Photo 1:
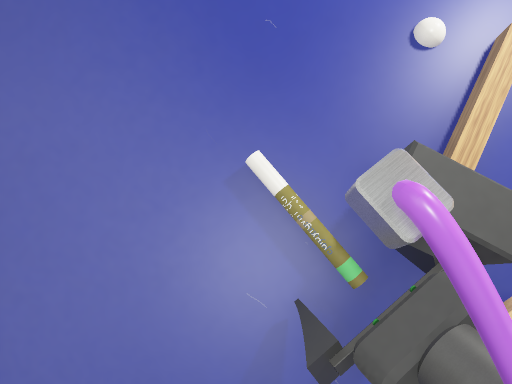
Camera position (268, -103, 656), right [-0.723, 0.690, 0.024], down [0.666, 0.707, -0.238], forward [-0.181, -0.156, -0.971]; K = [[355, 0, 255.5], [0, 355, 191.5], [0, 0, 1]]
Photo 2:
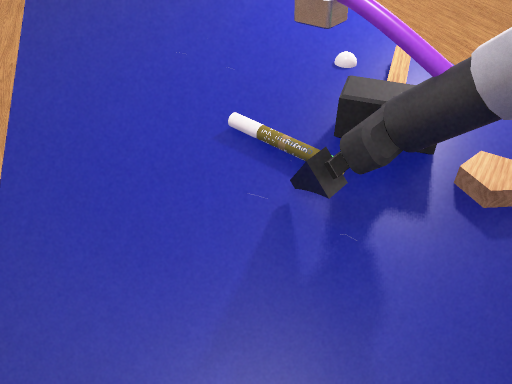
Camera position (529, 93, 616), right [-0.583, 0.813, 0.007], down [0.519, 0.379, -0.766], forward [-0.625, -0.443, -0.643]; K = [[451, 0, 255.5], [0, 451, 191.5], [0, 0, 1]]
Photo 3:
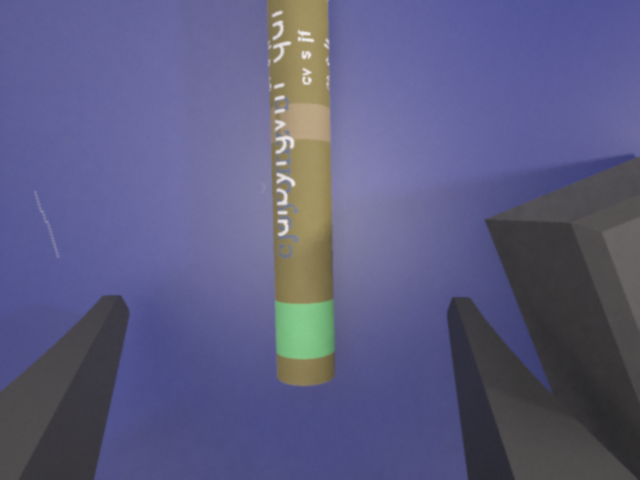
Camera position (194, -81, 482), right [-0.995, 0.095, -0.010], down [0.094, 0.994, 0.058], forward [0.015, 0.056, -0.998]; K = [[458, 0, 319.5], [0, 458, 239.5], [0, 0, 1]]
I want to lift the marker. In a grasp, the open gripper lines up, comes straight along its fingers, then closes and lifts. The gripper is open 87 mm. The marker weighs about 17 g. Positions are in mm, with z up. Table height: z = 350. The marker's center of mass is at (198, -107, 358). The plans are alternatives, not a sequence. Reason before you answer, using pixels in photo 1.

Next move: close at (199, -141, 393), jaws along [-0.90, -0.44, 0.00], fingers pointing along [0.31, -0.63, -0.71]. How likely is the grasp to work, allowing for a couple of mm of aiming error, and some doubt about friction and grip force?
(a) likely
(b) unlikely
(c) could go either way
Open fingertips: (259, 230) and (296, 129)
Their height above the table: 43 mm
Way in: clear.
Between the pads: nothing. They close 34 mm short of it.
Answer: b

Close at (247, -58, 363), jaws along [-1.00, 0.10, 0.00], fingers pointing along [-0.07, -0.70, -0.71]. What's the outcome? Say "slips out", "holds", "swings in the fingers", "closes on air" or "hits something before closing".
Open fingertips: (263, 339) and (347, 268)
Their height above the table: 13 mm
Way in: a finger hits the marker at (356, 274).
Answer: hits something before closing

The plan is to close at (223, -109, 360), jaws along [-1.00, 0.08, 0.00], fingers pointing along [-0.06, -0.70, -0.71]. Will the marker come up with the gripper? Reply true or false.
Open fingertips: (240, 268) and (320, 203)
Their height above the table: 10 mm
Way in: clear.
The fingers overlap it by 13 mm from their tips.
Width at the pads: 16 mm
Once gripped, the pads press on it about 10° from head-on.
Weight: about 17 g
Center of mass: (304, 216)
The pads can hold that.
Answer: true

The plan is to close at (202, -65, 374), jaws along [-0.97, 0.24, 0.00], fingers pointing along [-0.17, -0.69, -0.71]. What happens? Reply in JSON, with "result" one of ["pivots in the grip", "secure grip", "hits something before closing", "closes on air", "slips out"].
Open fingertips: (294, 282) and (387, 227)
Their height above the table: 24 mm
Way in: clear.
Between the pads: nothing. They close 8 mm short of it.
Answer: {"result": "closes on air"}
